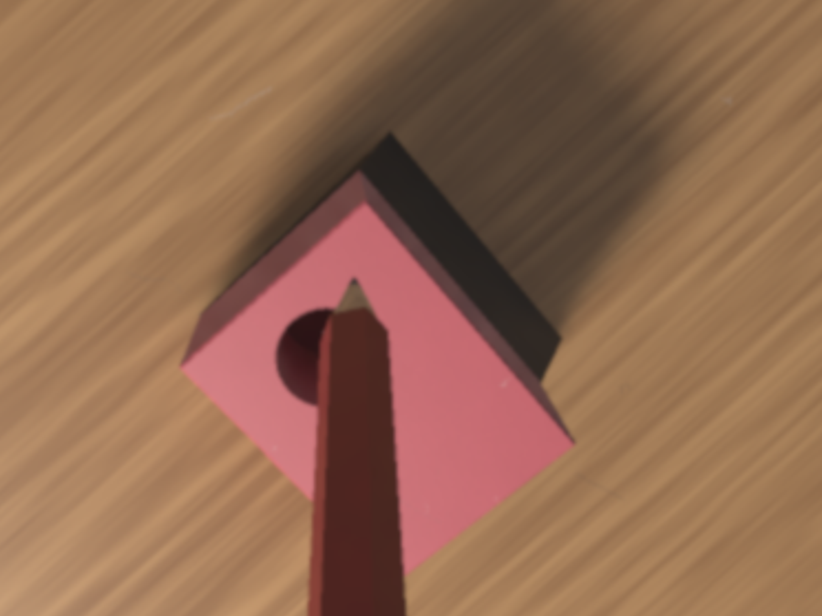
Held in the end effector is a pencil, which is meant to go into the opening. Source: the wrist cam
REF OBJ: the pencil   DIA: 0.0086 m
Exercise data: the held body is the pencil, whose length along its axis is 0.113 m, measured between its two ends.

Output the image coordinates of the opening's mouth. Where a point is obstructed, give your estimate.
(327, 358)

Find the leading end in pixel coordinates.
(354, 280)

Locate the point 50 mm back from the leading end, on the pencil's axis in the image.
(355, 490)

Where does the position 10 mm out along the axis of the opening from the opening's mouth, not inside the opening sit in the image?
(327, 379)

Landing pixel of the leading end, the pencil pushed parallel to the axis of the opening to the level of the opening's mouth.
(352, 261)

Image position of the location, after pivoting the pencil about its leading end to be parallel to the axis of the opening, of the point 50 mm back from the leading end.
(368, 401)

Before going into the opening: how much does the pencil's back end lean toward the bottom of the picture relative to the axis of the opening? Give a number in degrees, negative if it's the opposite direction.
11

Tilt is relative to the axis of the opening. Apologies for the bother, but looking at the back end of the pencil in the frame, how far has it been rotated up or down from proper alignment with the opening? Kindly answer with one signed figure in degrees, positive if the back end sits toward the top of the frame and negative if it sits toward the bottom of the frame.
-11°

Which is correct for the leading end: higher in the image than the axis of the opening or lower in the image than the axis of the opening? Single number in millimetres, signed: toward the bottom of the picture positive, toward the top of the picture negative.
-14.7

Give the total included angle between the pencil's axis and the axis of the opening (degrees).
11°
